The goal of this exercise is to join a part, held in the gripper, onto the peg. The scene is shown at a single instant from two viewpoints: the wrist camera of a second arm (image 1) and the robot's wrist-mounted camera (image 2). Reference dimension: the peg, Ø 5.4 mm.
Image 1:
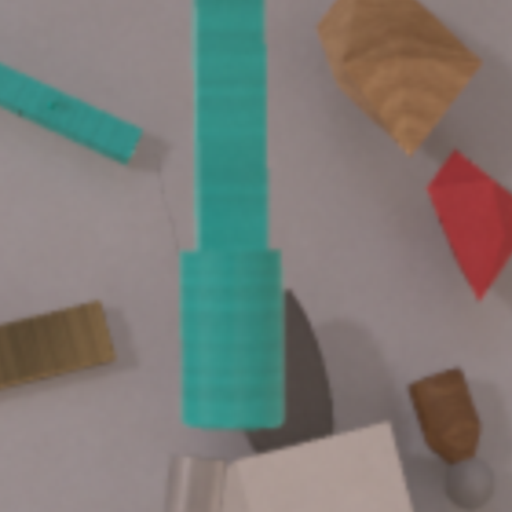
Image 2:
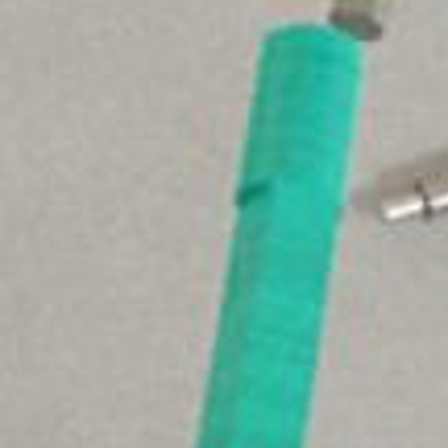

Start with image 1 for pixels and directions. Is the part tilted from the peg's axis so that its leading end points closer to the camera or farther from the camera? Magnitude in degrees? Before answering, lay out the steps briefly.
If it were straight, the part would be seen about 89° from end-on
It's seen about 83° from end-on
Its back end leans 89 - 83 = 6° closer to the camera, so its leading end points farther from the camera
So: 6° farther
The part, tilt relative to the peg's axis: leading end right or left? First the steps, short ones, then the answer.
Leading end at [232, 424]
30 mm back along its center line: [229, 103]
If it were straight, that would be at [267, 109]
The difference has a component of 38.6 px left
At about 10.61 px/mm, that's 38.6 / 10.61 = 3.6 mm
Its back end leans asin(3.6 / 30) = 7° that way, so its leading end points right
So: right
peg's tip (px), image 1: [199, 457]
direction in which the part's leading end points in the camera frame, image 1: [0.01, 1.00, 0.06]
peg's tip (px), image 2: [355, 26]
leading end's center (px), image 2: [313, 49]
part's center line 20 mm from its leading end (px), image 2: [282, 245]
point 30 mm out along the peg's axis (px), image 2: [258, 318]
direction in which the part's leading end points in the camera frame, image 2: [0.17, -0.88, 0.43]
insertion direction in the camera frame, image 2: [0.32, -0.87, 0.37]
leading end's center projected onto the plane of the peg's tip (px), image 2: [323, 18]
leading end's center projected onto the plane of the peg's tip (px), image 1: [227, 459]
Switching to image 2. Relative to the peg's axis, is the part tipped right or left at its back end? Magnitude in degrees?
9° right
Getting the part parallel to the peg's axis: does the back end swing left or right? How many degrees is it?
9° left
